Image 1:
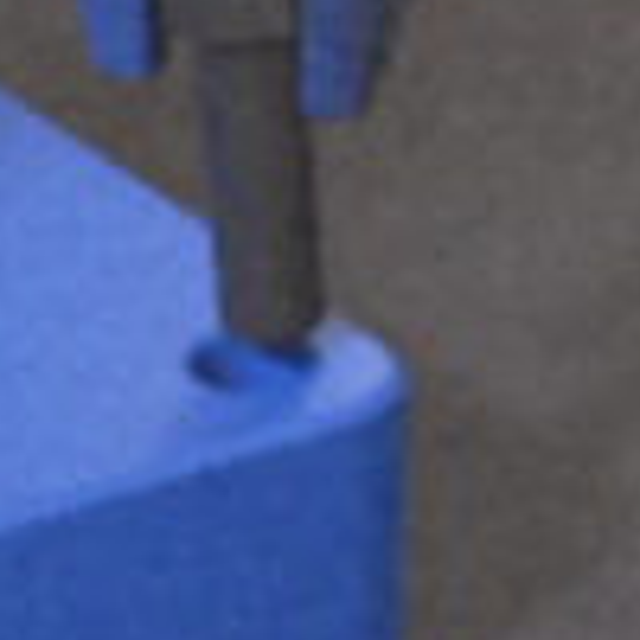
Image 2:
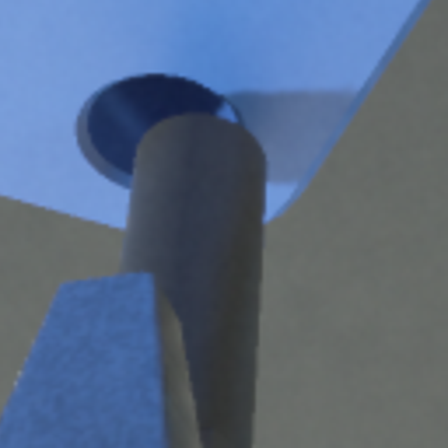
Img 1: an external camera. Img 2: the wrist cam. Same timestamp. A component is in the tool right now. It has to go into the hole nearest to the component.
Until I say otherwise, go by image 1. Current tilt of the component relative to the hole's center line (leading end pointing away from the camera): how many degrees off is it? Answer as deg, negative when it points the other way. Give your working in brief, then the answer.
If it were straight, the component would be seen about 63° from end-on
It's seen about 66° from end-on
Its back end leans 66 - 63 = 3° away from the camera, so its leading end points toward the camera
So: -3
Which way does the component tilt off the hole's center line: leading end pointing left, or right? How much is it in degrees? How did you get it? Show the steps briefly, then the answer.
Leading end at [272, 327]
30 mm back along its center line: [250, 79]
If it were straight, that would be at [275, 82]
The difference has a component of 24.9 px left
At about 9.11 px/mm, that's 24.9 / 9.11 = 2.7 mm
Its back end leans asin(2.7 / 30) = 5° that way, so its leading end points right
So: right, 5 deg
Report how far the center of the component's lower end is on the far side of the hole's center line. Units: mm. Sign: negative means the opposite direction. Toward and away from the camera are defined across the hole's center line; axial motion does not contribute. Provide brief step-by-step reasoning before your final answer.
Image 1: leading end at [272, 327], hole at [253, 360]
Image 2: leading end at [202, 159], hole at [162, 138]
Let g be the gap along the axis, d the offset away from image 1's camera, and s the offset to the right in image 1
s ≈ 2.1 mm
In image 1 it looks 3.8 mm out along the axis: 0.89 g + 0.46 d = 3.8
In image 2 it looks 1.5 mm out along the axis: 0.72 g - 0.45 d + 0.53 s = 1.5
Solving: g = 2.6 mm, d = 3.3 mm
So: +3.3
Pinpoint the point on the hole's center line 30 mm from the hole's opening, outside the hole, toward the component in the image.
[255, 115]
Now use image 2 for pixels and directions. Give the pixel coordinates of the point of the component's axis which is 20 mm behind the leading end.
[185, 320]
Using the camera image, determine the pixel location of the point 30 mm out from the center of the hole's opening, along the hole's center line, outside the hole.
[139, 408]
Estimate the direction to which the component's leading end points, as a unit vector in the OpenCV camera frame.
[0.03, -0.78, 0.62]
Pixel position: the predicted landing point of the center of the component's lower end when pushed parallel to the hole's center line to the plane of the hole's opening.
[203, 138]
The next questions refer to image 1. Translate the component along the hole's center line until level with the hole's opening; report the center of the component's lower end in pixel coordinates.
[272, 348]
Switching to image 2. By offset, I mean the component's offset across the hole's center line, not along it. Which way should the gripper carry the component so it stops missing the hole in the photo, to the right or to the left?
It should carry it to the left.
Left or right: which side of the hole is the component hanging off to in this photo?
right
